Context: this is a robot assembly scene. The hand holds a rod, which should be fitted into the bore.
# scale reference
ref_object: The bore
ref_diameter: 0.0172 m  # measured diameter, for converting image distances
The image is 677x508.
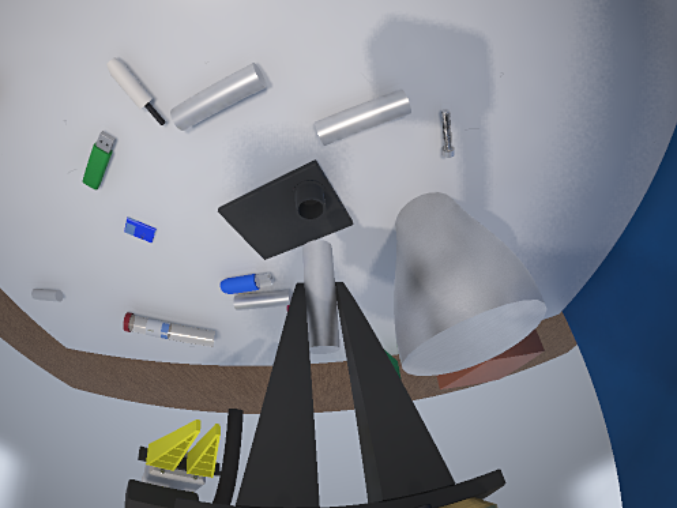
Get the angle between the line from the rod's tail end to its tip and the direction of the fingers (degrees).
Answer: 27.2

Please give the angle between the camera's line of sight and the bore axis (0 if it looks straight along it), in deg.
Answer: 40.8

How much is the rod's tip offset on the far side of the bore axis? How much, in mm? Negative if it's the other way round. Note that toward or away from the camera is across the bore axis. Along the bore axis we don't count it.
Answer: -6.3

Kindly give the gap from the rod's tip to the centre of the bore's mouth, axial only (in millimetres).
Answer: 40.5

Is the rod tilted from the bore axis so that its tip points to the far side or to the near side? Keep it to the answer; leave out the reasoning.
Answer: Near side

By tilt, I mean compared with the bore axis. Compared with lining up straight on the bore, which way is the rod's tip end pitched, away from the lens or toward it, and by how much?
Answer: Toward the lens, 8.7°

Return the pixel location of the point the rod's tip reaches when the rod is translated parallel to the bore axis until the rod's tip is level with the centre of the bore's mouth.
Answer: (312, 202)

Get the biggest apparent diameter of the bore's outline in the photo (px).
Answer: 26

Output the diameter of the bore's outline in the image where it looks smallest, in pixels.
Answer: 19

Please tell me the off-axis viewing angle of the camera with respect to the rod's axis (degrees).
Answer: 56.8

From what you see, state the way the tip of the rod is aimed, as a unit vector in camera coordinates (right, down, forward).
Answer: [0.00, -0.77, 0.64]

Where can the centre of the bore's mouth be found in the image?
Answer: (310, 209)

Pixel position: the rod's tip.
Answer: (317, 248)

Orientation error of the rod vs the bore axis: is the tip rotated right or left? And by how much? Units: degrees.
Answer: 1.5° right
